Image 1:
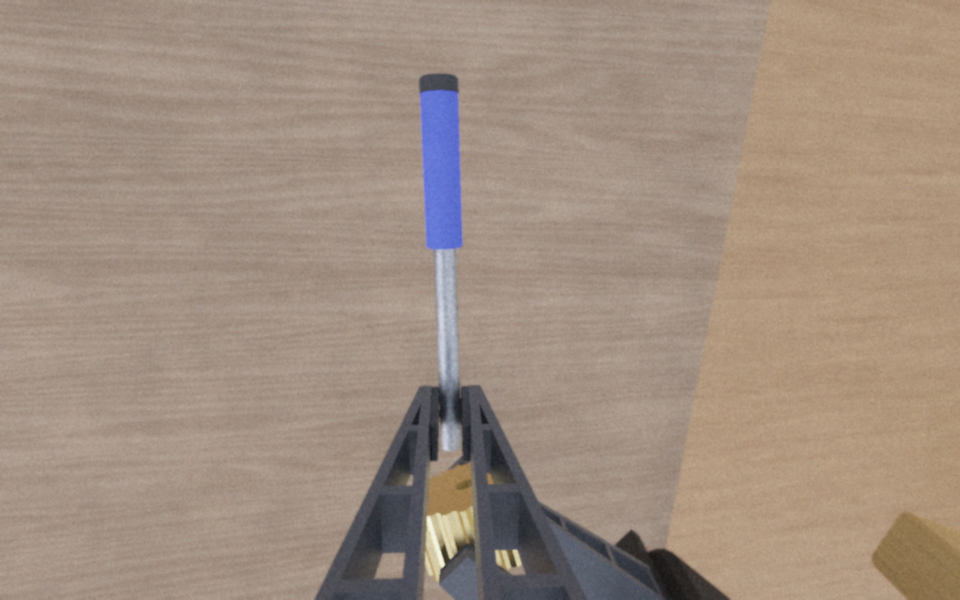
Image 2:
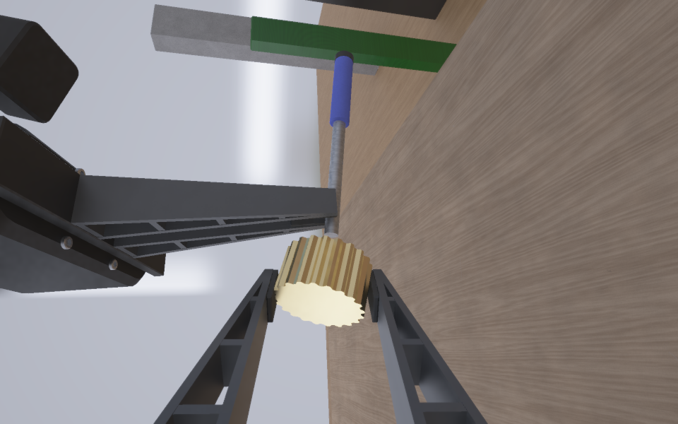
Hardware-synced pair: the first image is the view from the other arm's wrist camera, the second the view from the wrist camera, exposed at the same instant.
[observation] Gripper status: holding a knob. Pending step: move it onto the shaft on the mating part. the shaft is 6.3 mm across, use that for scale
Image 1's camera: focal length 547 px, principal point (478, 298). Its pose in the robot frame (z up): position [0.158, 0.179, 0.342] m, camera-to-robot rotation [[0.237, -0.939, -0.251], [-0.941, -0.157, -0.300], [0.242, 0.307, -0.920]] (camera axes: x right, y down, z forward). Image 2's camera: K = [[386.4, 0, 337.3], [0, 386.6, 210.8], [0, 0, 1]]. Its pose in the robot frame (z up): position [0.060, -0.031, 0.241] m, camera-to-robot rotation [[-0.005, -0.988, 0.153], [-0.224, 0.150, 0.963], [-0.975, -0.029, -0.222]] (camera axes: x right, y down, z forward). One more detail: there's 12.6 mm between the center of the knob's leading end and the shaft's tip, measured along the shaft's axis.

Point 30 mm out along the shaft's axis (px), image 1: (454, 537)
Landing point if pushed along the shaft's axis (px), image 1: (463, 445)
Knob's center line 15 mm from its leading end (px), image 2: (321, 293)
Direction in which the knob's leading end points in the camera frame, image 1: [-0.28, -0.96, -0.06]

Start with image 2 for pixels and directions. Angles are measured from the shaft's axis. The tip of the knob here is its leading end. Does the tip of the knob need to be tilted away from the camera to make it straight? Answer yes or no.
no

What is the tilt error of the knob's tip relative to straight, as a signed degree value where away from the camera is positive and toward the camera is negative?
+14.6°
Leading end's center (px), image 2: (329, 261)
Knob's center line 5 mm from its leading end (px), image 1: (469, 500)

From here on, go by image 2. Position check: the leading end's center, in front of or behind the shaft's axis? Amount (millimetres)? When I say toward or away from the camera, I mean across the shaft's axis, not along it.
In front, 3.6 mm

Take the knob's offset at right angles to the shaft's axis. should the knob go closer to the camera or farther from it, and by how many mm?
farther from the camera, 3.6 mm
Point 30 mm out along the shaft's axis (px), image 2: (325, 305)
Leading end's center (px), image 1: (465, 484)
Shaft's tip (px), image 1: (451, 445)

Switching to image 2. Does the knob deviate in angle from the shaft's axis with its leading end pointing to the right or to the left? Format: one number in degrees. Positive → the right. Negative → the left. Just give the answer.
8.4

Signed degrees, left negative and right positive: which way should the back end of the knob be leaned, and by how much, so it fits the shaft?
+8.4°
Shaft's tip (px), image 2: (331, 235)
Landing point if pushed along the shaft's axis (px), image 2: (331, 232)

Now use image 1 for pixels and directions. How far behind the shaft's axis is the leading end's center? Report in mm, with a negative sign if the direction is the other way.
0.0
